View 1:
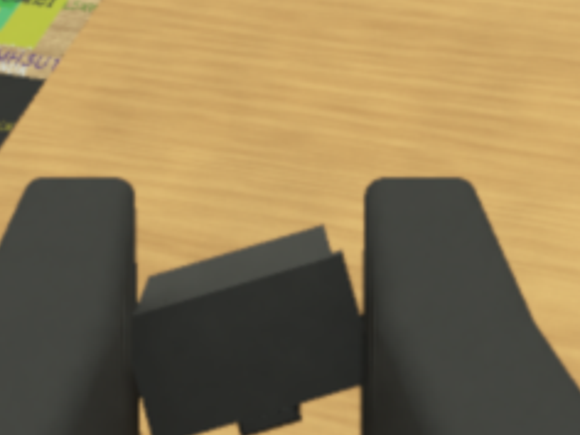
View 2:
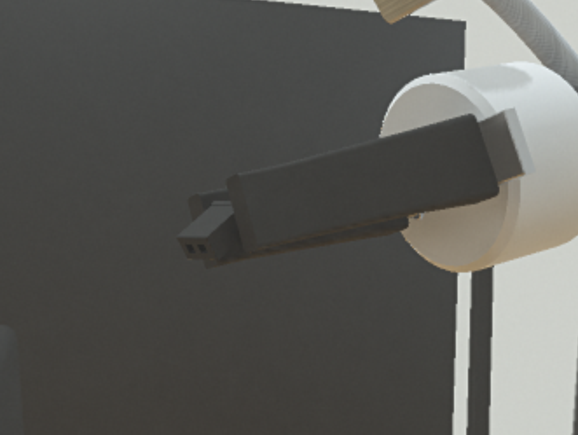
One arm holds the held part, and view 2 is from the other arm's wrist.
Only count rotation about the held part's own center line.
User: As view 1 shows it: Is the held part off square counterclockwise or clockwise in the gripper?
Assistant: Counterclockwise
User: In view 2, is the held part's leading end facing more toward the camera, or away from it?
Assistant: Toward
